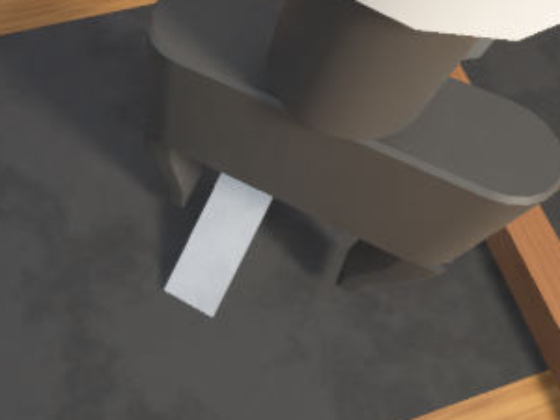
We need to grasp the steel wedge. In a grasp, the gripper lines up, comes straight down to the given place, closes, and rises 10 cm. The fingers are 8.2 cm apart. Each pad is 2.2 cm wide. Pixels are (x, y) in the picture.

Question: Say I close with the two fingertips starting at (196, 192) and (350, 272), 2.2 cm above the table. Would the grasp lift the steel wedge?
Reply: Yes.
